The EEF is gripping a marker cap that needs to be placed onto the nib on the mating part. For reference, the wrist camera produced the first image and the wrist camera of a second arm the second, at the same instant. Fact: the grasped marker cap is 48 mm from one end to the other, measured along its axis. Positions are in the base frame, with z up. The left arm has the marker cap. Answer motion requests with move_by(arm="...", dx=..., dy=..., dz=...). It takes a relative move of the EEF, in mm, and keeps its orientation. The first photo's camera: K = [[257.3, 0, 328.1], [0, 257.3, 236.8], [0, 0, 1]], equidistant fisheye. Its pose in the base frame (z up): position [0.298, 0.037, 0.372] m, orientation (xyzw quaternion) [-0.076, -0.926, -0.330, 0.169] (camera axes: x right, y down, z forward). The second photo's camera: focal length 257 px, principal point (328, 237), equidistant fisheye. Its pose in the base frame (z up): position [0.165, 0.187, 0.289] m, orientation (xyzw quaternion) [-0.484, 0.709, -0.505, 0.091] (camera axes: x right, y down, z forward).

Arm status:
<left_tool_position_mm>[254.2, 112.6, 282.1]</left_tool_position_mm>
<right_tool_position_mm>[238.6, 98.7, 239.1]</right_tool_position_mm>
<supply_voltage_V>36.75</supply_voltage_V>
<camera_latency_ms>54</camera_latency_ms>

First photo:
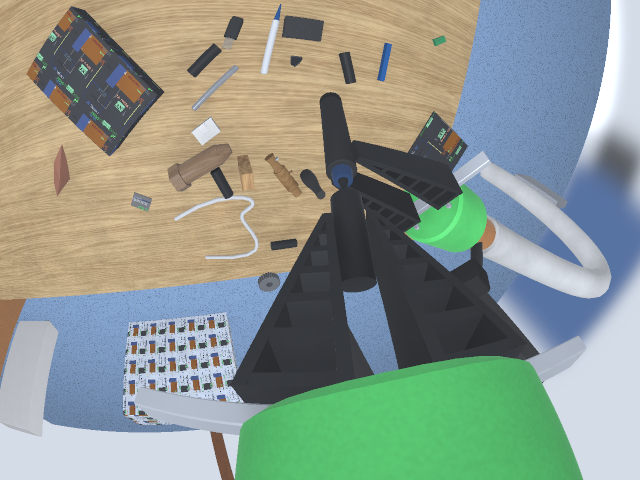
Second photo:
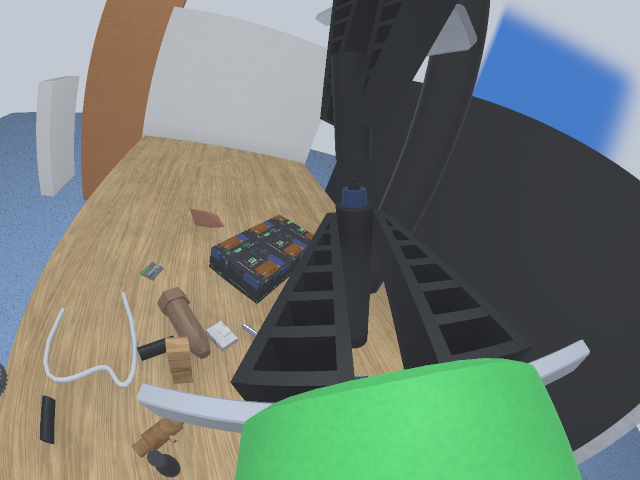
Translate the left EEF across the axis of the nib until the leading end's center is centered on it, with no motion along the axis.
move_by(arm="left", dx=0.0, dy=0.0, dz=0.0)
